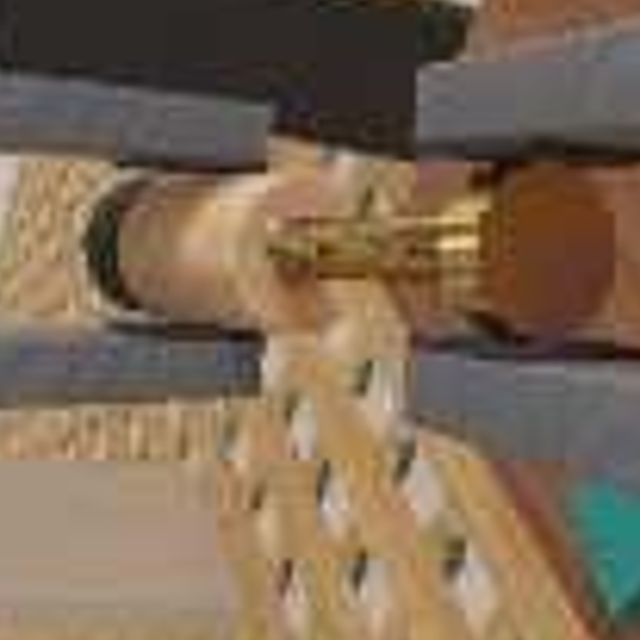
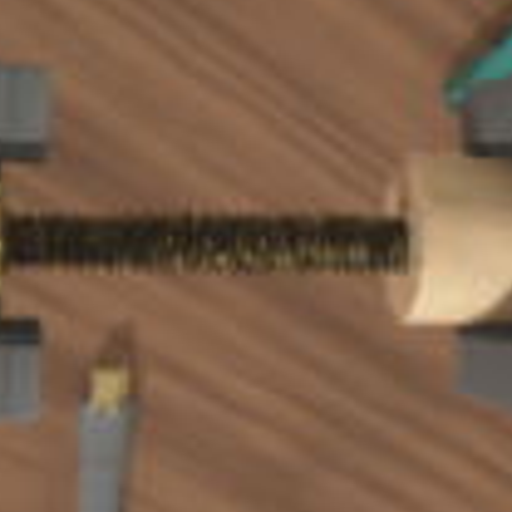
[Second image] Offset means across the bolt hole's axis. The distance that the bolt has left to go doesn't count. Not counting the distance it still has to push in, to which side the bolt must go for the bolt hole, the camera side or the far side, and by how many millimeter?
To the far side, 2.9 mm.

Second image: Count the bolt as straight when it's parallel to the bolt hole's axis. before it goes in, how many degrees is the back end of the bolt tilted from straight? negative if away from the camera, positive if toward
+3°

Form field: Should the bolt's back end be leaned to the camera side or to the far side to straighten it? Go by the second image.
The back end should be leaned 3° to the far side.

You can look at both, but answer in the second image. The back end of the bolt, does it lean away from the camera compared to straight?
No
